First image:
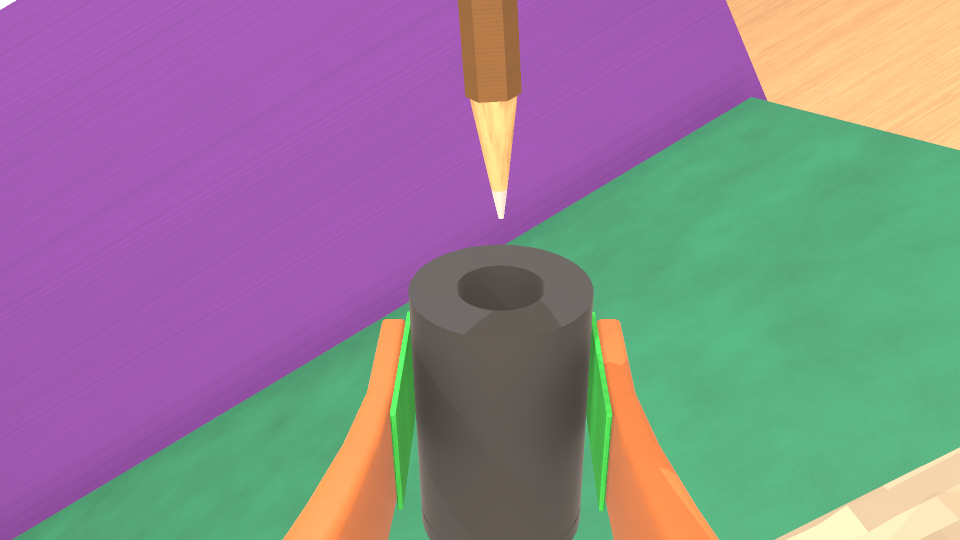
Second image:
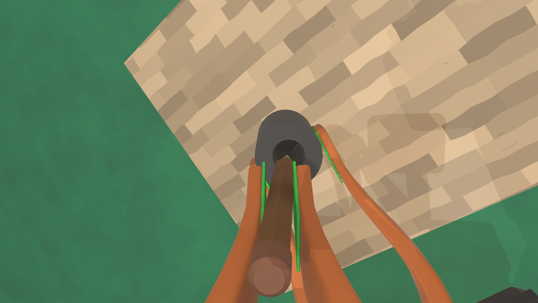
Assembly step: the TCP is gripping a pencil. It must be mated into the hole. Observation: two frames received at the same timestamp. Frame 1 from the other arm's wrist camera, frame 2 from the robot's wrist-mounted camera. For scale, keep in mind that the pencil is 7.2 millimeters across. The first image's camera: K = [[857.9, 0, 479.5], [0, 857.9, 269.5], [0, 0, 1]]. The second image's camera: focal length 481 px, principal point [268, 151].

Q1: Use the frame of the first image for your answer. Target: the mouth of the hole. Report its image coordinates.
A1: [500, 287]
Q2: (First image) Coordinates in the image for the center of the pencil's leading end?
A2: [501, 217]
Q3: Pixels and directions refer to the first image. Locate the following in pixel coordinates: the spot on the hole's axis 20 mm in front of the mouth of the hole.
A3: [500, 152]
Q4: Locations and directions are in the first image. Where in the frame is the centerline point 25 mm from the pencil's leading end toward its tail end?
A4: [489, 32]
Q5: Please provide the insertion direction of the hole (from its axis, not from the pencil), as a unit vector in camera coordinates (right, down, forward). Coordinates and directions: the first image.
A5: [0.01, 0.87, 0.49]
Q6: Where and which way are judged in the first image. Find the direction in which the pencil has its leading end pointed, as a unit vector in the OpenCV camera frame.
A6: [0.07, 0.88, 0.46]
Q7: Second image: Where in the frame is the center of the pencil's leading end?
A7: [286, 156]
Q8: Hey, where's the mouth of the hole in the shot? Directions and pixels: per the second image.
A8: [288, 155]
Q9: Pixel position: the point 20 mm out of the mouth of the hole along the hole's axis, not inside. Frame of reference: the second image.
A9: [290, 168]
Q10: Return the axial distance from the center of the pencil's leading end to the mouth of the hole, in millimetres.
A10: 9.7 mm
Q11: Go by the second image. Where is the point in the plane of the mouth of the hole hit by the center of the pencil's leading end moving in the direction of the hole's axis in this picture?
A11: [286, 150]
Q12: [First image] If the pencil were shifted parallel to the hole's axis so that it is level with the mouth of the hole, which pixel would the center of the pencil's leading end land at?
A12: [501, 279]
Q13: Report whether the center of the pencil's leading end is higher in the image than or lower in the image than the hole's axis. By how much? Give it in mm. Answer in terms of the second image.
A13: higher, 1.9 mm
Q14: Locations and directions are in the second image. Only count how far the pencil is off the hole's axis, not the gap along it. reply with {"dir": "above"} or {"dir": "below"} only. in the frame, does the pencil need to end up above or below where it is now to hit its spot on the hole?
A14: {"dir": "below"}
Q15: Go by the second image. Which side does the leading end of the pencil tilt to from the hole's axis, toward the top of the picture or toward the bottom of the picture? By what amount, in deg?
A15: up, 0.2°
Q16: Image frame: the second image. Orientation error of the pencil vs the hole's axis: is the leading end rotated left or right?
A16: right
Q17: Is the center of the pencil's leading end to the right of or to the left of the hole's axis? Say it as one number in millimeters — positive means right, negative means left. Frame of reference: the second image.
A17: -1.0
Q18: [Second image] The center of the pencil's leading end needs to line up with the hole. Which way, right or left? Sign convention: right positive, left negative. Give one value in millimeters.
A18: 1.0
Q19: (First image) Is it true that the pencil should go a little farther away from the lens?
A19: No
